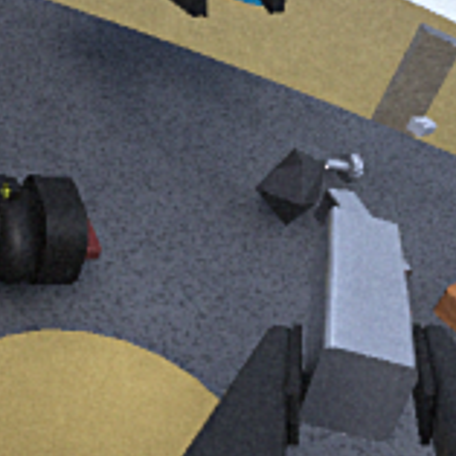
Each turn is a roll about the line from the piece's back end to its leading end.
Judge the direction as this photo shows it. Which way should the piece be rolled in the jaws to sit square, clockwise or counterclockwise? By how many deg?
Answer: Counterclockwise, 17°
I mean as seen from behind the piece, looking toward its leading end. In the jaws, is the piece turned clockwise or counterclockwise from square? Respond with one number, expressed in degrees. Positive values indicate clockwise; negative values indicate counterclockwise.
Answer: 17
